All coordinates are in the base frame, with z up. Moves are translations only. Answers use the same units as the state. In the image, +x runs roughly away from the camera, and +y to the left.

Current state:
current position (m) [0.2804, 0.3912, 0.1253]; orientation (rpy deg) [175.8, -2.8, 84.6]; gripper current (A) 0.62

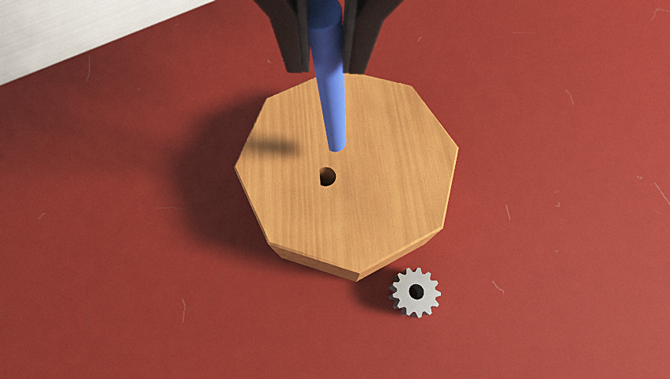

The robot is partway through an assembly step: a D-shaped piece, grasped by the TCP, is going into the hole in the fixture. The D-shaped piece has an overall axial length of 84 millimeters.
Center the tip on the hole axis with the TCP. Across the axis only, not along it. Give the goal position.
[0.2698, 0.3973, 0.1253]
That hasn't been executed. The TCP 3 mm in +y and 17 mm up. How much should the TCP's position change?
[0.0000, 0.0030, 0.0170]
